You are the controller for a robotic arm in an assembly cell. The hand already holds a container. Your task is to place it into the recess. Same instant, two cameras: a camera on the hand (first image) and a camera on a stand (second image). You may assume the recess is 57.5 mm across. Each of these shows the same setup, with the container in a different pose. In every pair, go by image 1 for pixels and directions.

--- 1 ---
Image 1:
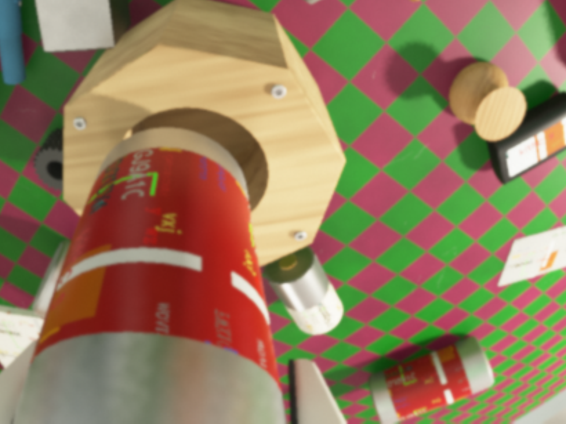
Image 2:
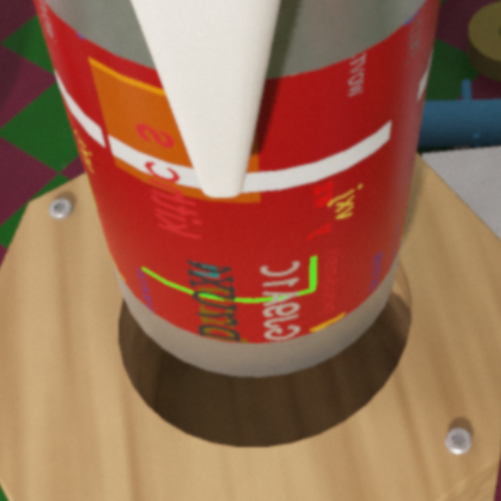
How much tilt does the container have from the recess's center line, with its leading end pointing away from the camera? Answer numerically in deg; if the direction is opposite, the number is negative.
5.8
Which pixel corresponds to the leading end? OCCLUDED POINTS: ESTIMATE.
x=171, y=193
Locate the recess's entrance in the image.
x=191, y=176

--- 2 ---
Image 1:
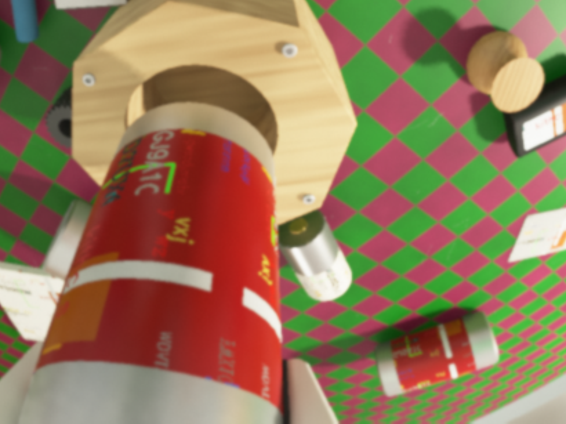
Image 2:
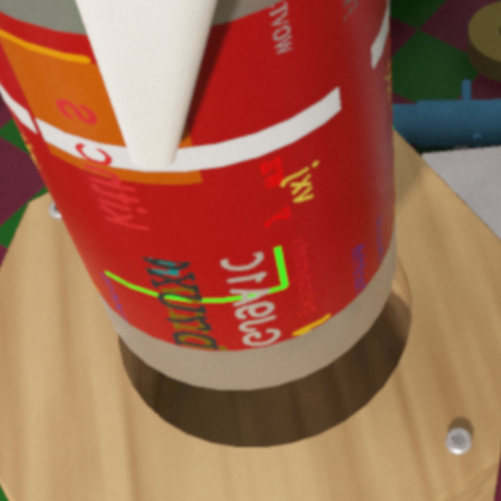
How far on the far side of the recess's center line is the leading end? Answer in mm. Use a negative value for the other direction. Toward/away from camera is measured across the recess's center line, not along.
0.4
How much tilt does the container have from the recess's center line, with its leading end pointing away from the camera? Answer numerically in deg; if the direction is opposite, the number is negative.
0.0
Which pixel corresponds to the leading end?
x=195, y=166
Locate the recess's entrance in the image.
x=200, y=134
